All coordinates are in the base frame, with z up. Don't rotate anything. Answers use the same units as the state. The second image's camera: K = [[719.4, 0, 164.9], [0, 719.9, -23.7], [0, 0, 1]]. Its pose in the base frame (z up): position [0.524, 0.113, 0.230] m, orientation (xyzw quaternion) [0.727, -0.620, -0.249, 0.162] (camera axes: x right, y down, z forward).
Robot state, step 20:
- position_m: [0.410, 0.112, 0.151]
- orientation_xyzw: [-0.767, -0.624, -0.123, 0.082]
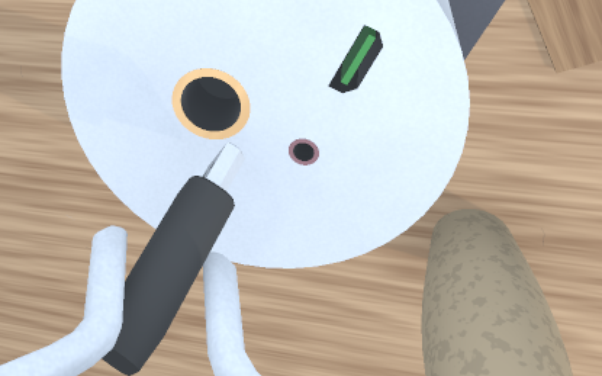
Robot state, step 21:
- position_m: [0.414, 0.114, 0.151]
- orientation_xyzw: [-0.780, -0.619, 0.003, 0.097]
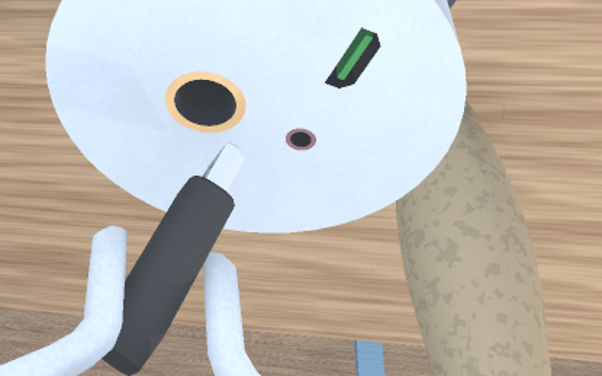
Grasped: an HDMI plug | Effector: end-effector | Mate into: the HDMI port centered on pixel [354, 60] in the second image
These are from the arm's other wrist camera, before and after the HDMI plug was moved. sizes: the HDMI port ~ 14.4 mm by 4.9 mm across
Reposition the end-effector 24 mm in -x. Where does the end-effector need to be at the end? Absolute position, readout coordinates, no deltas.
[0.390, 0.114, 0.151]
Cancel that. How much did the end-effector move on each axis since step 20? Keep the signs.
[0.004, 0.002, 0.000]
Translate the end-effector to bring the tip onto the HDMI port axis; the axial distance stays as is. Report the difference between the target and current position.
[0.024, -0.019, 0.000]
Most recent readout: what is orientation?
[-0.780, -0.619, 0.003, 0.097]
